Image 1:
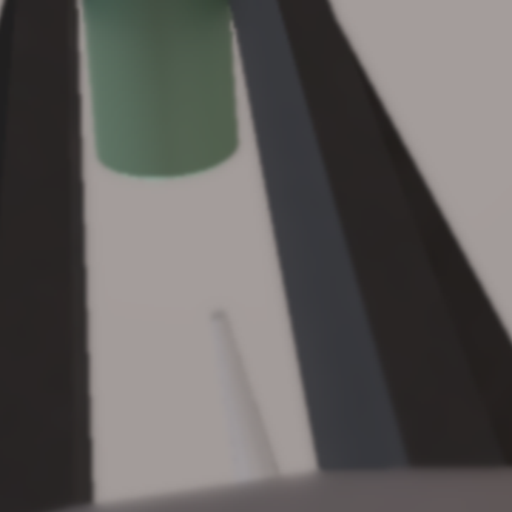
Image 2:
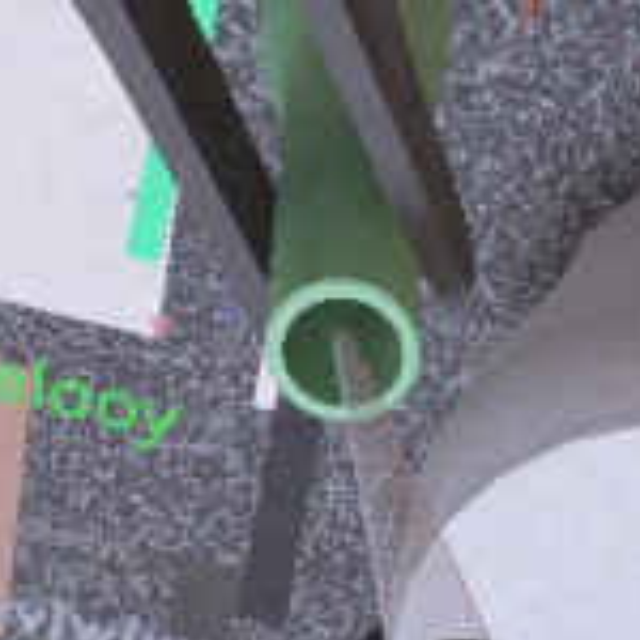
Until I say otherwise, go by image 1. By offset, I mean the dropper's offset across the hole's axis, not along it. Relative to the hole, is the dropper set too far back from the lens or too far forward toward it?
Too far forward toward the lens, 8 mm.
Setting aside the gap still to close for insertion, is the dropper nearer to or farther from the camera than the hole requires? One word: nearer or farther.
nearer
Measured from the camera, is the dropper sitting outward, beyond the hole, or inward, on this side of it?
Inward
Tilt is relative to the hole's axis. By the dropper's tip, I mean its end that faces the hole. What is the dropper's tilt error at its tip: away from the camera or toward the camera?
The tip is off by 8° toward the camera.
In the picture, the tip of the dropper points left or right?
left
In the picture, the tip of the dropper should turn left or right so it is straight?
right
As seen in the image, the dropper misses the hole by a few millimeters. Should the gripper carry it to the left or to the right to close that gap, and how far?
To the left, 4 mm
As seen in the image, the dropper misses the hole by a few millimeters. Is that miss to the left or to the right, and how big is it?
To the right, 4 mm
